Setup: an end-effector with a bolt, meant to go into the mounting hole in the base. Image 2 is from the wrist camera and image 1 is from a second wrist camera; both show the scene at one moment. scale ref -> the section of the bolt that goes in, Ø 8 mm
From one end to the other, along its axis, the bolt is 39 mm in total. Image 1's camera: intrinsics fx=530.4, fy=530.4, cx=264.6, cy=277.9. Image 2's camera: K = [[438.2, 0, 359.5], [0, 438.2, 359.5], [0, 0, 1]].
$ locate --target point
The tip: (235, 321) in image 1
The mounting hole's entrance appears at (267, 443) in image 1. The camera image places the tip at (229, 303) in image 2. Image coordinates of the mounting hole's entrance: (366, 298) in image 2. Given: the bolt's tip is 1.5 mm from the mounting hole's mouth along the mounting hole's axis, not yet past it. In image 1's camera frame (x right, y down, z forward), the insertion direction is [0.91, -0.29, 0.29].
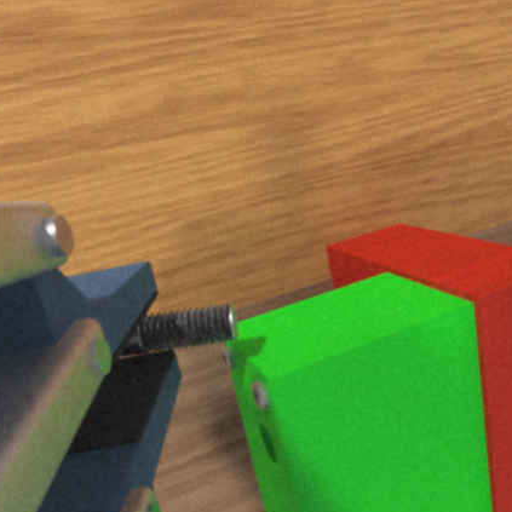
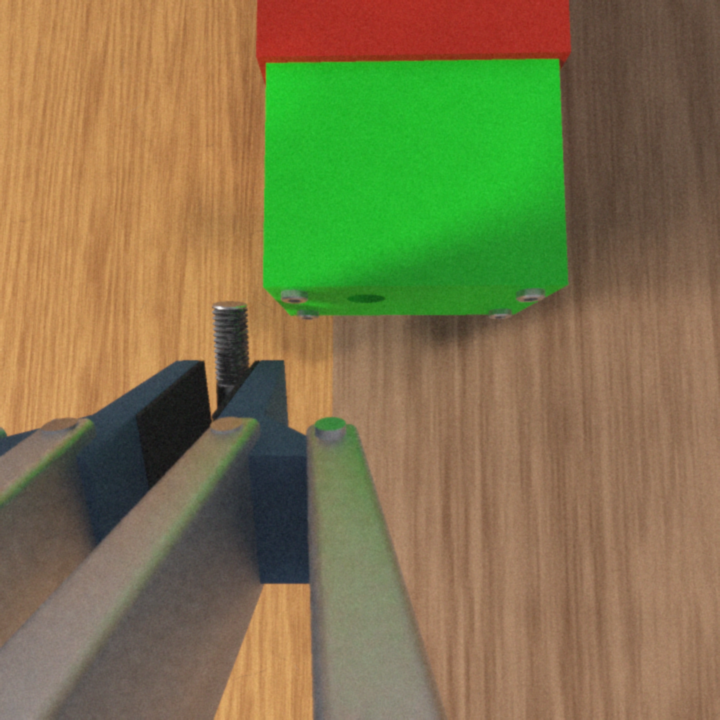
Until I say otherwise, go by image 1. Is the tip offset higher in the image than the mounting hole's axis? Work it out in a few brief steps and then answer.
Tip at (235, 321), mounting hole at (267, 443)
Gap along the axis ≈ 1.5 mm
Pushed straight in, it lands at (242, 319)
Its miss has a component of 124.4 px toward the top of the picture
Scale that way ≈ 4.89 px/mm
Offset = 124.4 / 4.89 = 25.4 mm
Final answer: yes

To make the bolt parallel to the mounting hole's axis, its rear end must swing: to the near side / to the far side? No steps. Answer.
near side

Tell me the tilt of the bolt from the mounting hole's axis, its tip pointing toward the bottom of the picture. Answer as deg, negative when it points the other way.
13

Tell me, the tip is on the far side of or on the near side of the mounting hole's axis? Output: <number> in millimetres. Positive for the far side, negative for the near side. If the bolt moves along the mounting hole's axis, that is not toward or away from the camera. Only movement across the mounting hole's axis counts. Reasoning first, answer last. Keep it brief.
Image 1: tip at (235, 321), mounting hole at (267, 443)
Image 2: tip at (229, 303), mounting hole at (366, 298)
Let g be the gap along the axis, d the offset away from image 1's camera, and s the offset downward in image 1
s ≈ -25.4 mm
In image 1 it looks -2.4 mm out along the axis: 0.98 g + 0.2 d + 0.02 s = -2.4
In image 2 it looks -30.4 mm across the axis (right is positive): 0.48 d + 0.88 s = -30.4
Solving: g = 1.5 mm, d = -16.8 mm
Final answer: -16.8
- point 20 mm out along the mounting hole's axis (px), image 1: (180, 479)
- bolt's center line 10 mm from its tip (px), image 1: (185, 328)
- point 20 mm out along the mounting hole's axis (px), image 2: (366, 386)
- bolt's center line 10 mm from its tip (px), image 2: (231, 347)
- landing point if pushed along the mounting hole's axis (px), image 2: (230, 297)
